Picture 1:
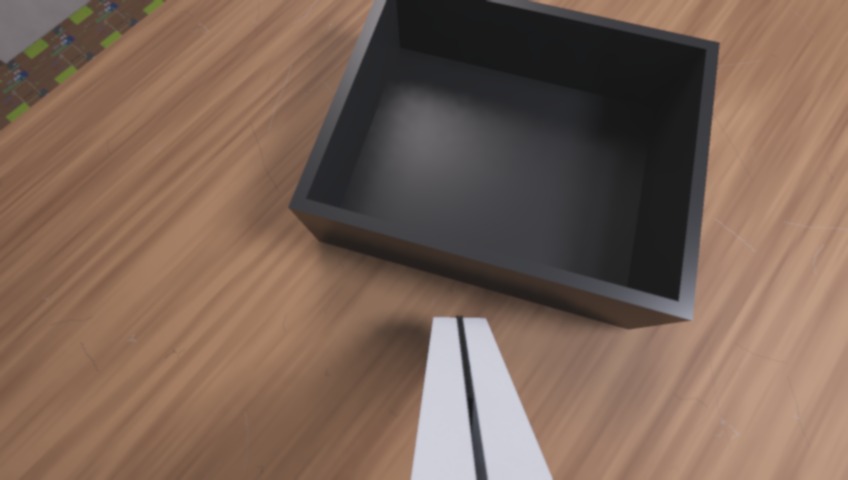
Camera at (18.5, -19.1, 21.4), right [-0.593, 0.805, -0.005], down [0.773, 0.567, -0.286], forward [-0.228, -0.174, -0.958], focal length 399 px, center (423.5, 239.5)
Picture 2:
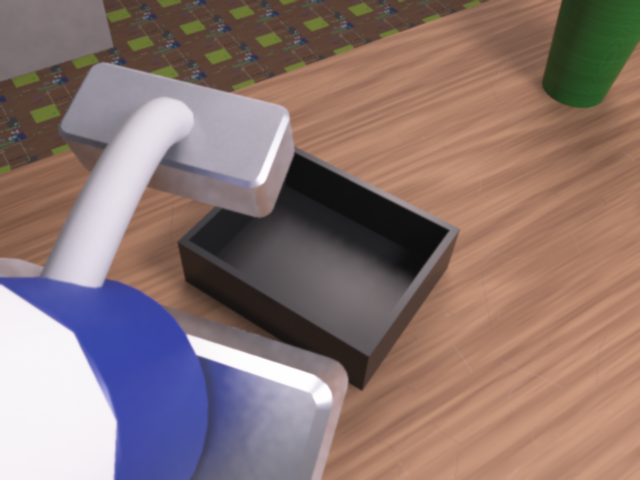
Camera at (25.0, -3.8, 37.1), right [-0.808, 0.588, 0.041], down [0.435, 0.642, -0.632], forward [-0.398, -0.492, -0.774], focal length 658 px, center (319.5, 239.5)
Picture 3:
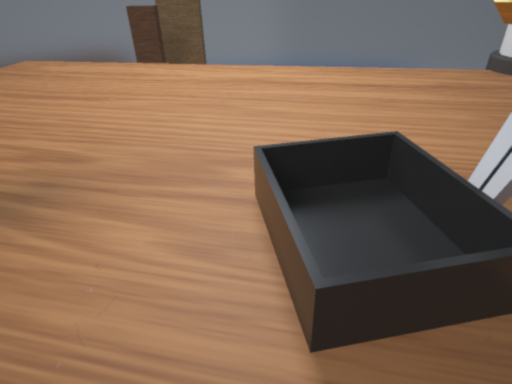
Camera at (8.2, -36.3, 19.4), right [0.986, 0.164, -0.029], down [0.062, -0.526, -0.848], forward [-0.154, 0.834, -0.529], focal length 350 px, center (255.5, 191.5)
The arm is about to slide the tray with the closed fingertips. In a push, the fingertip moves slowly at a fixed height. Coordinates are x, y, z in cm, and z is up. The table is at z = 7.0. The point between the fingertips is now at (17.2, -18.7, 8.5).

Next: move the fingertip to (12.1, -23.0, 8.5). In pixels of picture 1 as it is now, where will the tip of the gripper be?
(442, 142)

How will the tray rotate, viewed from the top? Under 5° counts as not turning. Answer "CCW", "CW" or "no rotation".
CW
